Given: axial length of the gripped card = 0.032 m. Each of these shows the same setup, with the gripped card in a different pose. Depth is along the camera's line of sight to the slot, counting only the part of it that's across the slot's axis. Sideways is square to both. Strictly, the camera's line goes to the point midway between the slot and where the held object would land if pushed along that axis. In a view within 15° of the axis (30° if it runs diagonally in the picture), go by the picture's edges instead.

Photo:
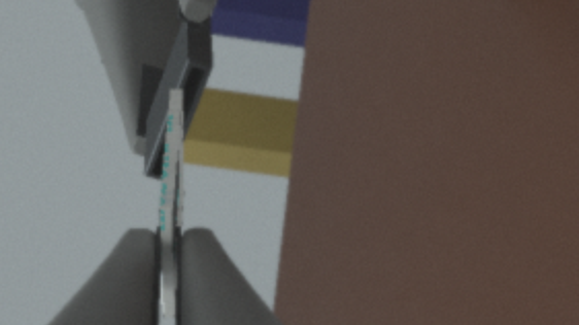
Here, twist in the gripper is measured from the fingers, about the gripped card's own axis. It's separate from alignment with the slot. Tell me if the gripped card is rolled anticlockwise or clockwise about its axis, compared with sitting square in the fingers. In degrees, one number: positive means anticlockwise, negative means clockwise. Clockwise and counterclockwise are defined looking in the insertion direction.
0
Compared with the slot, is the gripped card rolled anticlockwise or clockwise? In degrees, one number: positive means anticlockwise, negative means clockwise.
+19
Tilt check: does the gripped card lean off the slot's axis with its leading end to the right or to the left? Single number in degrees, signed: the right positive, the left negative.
+3
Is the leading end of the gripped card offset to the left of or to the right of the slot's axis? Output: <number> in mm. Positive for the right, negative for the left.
0.0
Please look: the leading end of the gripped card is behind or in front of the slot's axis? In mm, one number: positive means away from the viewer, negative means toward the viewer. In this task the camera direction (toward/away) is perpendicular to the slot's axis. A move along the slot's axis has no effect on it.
-2.0
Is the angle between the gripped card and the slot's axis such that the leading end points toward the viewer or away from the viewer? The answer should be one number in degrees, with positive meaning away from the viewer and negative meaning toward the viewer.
-8
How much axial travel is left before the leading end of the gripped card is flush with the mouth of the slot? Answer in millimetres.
11.3 mm

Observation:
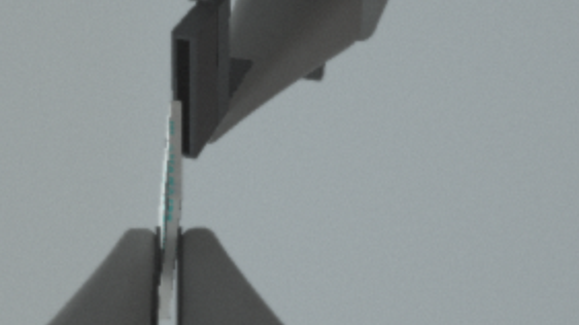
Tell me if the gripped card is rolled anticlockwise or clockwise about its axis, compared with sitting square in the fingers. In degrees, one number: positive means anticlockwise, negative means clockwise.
-5
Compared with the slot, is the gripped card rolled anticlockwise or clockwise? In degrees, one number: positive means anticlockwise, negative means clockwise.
-5
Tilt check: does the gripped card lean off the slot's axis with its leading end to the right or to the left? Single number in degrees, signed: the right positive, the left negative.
-17
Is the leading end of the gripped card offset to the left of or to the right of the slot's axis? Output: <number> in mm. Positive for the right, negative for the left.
+4.7
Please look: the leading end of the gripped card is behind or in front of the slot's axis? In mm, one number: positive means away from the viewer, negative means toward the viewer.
+2.0
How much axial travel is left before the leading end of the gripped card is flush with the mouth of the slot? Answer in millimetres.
16.4 mm

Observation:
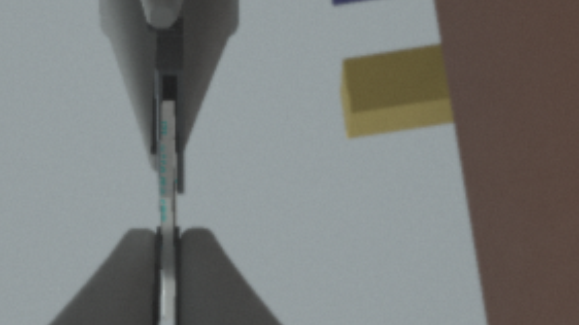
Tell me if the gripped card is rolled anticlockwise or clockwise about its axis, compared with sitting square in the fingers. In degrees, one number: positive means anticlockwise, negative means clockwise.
+1
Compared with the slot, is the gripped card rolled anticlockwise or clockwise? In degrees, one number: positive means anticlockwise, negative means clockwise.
+1
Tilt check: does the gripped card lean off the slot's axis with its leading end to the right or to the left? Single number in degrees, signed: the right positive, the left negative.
0
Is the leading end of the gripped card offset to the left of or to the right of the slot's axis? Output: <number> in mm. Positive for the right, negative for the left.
0.0
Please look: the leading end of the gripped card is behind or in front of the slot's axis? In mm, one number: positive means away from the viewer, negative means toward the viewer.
+2.2
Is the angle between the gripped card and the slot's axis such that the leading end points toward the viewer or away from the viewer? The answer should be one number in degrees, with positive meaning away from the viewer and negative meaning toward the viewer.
0
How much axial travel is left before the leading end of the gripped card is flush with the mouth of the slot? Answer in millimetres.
4.9 mm

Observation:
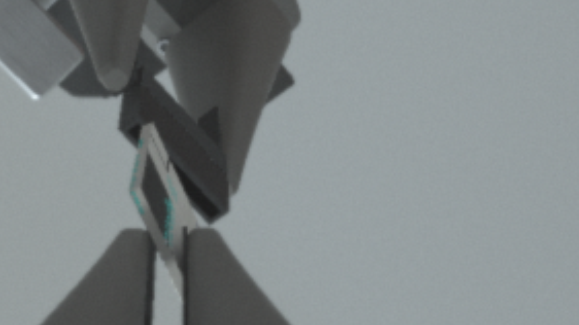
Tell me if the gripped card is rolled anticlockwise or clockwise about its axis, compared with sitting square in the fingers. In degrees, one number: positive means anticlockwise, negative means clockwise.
+22
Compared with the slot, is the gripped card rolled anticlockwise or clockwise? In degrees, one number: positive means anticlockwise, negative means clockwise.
-16
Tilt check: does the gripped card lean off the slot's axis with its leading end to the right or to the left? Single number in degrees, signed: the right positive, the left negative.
+2
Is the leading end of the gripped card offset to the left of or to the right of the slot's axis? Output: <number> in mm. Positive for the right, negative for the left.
-0.3
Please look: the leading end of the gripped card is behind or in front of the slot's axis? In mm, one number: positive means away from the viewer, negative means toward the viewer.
-0.1
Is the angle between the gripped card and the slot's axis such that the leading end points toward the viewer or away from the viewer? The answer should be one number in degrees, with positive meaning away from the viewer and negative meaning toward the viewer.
+8
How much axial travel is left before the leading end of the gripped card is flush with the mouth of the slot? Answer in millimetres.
3.5 mm

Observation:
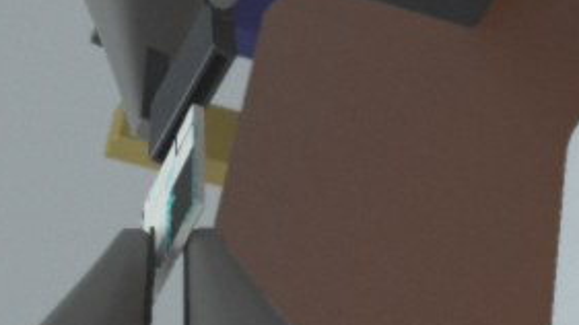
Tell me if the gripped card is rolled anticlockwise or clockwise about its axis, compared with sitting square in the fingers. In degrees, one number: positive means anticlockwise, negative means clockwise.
-23
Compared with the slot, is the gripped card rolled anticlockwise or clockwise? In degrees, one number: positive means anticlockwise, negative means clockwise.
+4
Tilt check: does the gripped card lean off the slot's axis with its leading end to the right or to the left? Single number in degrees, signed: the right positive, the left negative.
+1
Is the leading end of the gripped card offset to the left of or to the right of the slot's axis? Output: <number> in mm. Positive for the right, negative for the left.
-3.6
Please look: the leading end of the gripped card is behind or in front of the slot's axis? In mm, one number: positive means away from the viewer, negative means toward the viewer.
+6.5
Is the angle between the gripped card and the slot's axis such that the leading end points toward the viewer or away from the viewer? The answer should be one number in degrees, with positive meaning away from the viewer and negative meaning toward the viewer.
0
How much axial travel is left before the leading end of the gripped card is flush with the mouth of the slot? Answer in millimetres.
6.7 mm

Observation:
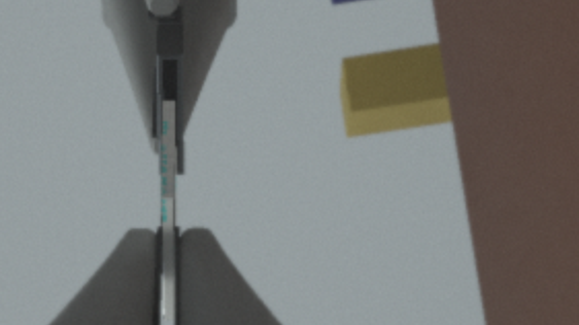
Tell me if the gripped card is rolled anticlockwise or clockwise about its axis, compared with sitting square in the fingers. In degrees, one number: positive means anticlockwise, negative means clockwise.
0
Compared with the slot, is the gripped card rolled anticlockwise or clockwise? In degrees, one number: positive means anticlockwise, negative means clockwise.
0
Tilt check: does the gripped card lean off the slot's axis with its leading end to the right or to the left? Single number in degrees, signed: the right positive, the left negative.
0
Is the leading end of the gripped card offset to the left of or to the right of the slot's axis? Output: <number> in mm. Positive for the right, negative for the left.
0.0
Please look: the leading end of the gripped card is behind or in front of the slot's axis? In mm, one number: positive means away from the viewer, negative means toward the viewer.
0.0
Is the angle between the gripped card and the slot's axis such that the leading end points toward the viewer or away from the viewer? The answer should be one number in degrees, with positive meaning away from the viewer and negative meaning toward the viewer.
0
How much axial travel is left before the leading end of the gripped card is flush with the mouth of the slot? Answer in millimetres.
15.9 mm
